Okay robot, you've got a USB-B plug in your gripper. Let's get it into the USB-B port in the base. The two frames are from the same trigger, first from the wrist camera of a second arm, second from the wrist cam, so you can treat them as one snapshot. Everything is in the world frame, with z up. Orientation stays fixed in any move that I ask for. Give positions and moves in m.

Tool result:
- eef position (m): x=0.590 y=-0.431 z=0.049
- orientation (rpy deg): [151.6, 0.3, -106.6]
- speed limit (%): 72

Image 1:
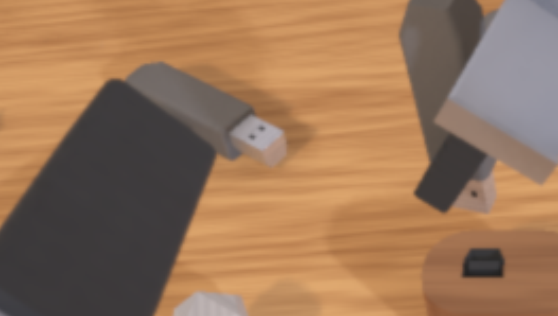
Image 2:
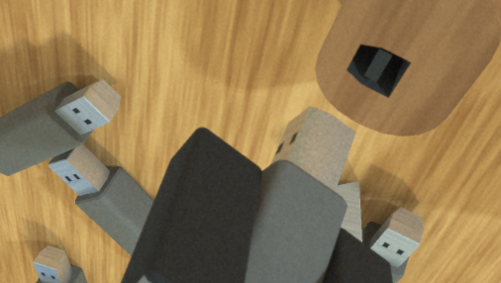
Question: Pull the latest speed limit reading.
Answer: 72%
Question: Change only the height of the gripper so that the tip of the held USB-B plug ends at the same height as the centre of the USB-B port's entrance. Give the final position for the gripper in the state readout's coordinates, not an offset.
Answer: x=0.590 y=-0.431 z=0.034
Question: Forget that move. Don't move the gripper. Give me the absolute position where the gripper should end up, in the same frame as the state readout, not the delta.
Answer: x=0.590 y=-0.431 z=0.049
